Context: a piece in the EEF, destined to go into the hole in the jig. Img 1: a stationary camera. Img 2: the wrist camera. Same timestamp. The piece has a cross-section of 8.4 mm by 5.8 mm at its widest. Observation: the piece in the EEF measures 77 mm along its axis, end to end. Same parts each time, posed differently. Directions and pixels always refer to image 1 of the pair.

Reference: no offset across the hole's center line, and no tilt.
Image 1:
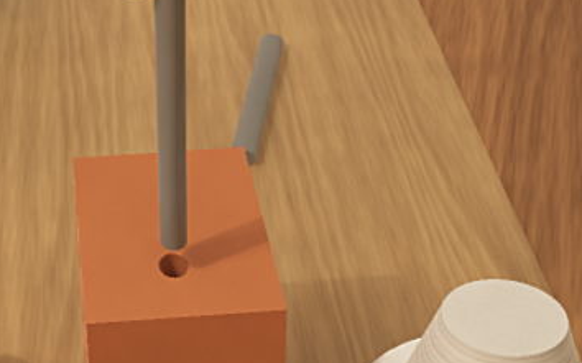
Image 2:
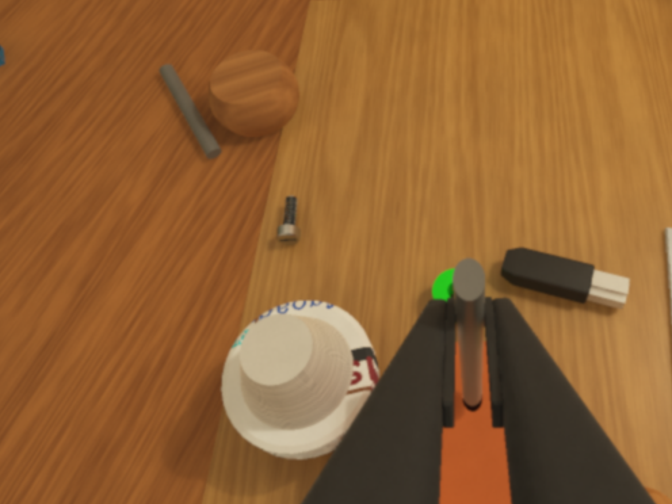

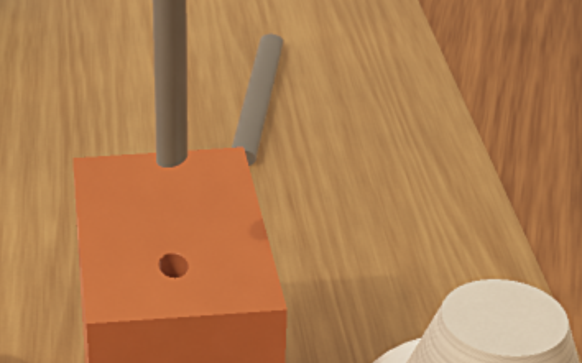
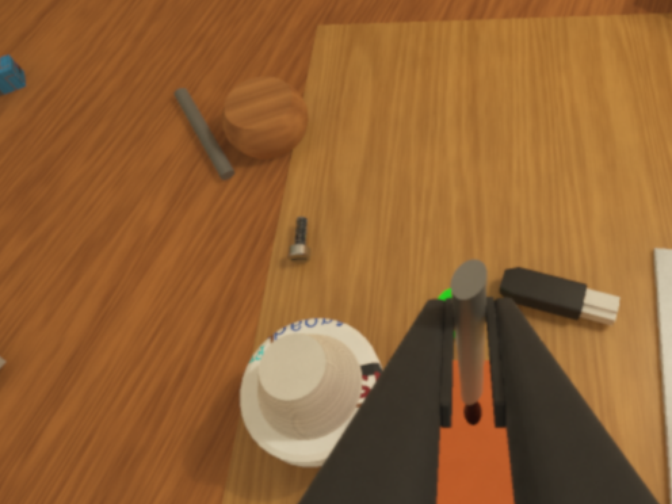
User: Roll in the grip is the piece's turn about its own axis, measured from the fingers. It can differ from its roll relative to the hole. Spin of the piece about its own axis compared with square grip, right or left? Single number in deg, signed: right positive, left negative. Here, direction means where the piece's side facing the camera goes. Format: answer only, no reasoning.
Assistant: -30.2

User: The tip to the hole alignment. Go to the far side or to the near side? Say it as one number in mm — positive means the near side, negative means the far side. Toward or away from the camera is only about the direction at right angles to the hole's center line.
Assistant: 0

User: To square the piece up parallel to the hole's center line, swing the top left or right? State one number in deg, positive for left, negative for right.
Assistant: 0.0
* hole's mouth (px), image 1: [173, 265]

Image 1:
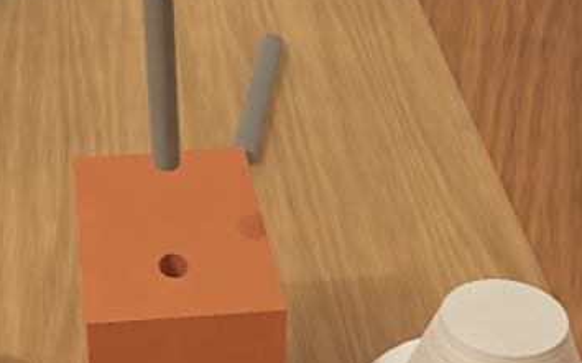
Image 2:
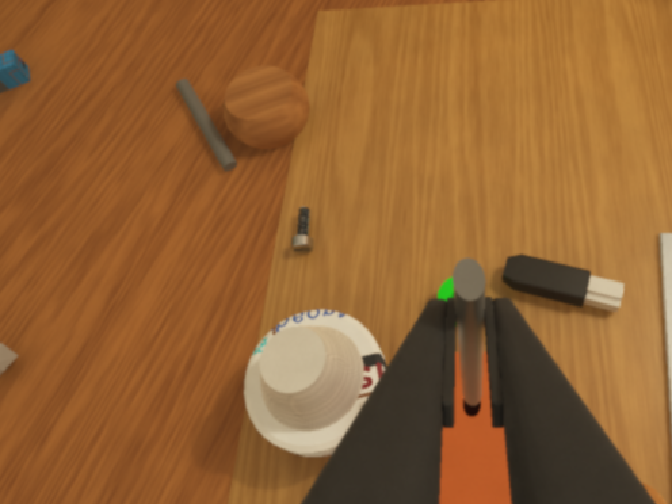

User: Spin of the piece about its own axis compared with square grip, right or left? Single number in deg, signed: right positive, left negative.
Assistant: 4.5

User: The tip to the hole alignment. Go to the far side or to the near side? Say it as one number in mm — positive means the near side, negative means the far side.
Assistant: 1

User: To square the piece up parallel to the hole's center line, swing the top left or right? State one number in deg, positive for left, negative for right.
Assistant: -1.6
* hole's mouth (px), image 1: [173, 265]

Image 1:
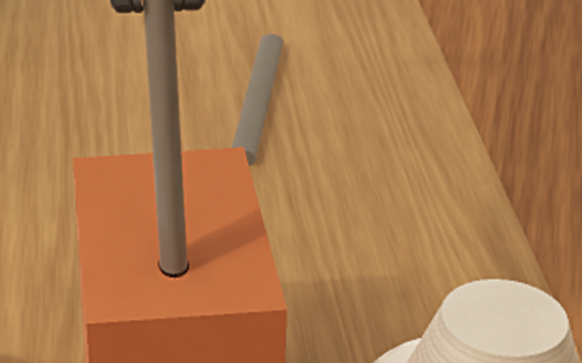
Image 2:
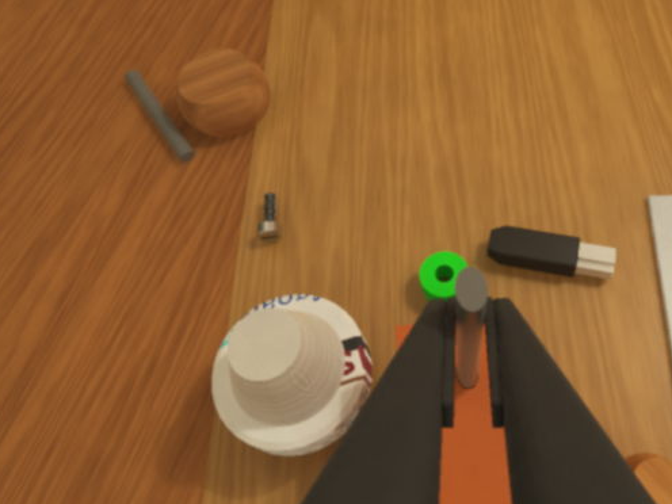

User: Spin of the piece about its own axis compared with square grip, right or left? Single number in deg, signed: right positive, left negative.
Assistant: 4.8

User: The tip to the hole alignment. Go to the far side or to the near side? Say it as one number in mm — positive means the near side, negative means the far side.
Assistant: 0

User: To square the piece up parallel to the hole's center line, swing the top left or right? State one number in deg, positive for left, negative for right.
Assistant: -2.1
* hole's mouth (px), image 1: [173, 265]

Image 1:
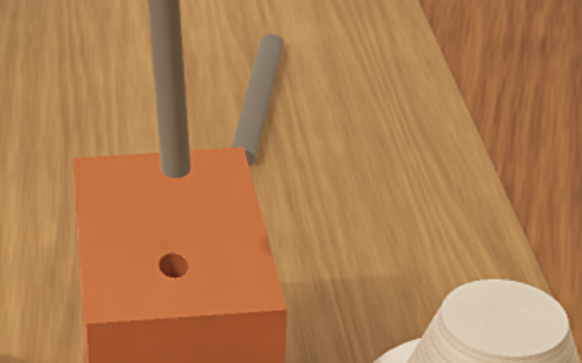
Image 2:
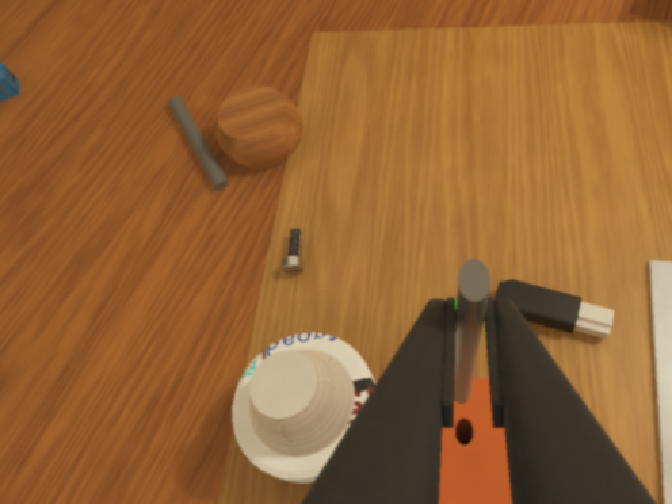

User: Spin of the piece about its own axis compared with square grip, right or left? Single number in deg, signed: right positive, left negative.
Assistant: 0.0

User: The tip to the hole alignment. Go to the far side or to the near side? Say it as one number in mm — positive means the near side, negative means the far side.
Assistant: -6

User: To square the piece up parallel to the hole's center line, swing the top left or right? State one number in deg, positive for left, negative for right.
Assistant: -3.0
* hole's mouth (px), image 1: [173, 265]
